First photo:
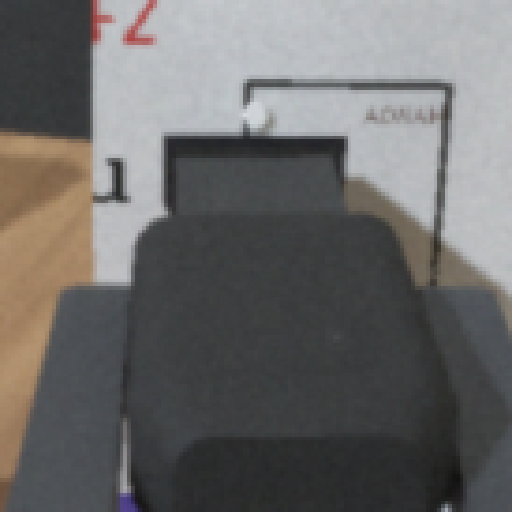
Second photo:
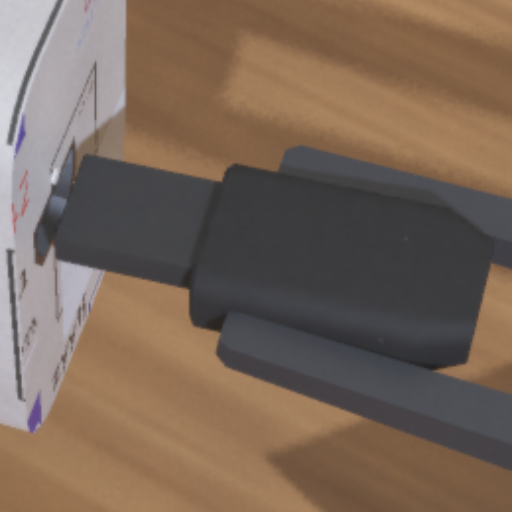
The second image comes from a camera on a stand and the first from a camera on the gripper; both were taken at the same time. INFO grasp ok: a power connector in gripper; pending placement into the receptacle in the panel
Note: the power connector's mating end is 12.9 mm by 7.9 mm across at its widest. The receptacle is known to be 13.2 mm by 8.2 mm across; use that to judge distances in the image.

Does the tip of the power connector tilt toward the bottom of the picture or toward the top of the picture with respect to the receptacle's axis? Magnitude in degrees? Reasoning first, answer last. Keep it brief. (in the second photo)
Tip at [70, 213]
50 mm back along its center line: [475, 301]
If it were straight, that would be at [470, 321]
The difference has a component of 20.6 px toward the top of the picture
At about 8.5 px/mm, that's 20.6 / 8.5 = 2.4 mm
Its back end leans asin(2.4 / 50) = 3° that way, so its tip points toward the bottom of the picture
Answer: Down, 3°
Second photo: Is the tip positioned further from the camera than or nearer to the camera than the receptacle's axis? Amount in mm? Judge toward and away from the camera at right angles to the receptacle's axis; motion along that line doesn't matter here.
0.0 mm
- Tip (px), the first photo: [253, 202]
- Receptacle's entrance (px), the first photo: [253, 192]
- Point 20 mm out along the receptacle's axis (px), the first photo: [258, 291]
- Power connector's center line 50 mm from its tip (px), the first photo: [298, 494]
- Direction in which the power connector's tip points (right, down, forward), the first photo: [0.04, -0.39, 0.92]
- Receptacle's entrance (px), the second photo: [55, 209]
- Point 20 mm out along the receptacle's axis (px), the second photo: [211, 250]
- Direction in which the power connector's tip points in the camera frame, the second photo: [-0.96, -0.22, 0.20]
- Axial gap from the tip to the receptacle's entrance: 2.0 mm
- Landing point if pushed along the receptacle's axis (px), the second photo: [55, 209]
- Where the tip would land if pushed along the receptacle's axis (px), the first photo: [252, 193]
